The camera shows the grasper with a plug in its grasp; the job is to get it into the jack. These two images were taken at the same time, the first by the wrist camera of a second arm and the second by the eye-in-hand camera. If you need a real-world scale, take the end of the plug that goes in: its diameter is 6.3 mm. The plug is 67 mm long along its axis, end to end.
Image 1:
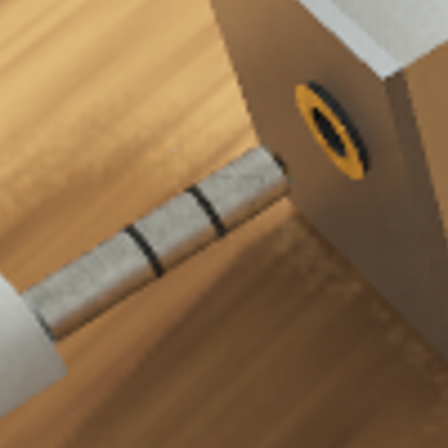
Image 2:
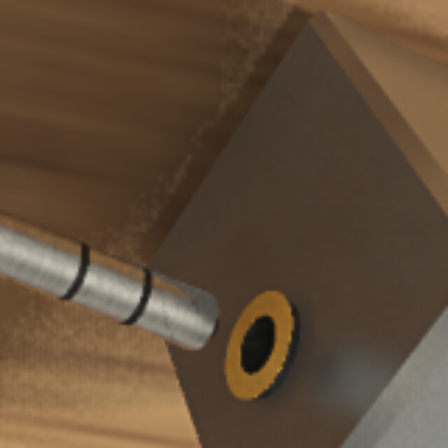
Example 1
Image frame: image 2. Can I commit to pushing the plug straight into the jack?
Yes. It's lined up and straight, so guide it straight in.
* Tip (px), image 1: (280, 164)
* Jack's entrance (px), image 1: (329, 132)
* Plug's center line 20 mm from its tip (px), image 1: (117, 268)
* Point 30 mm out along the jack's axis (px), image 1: (85, 286)
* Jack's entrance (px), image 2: (258, 344)
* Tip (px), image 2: (208, 325)
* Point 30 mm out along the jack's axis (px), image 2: (14, 250)
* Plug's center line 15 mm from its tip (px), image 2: (86, 277)
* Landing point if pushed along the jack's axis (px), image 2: (257, 344)
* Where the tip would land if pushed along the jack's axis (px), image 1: (329, 133)
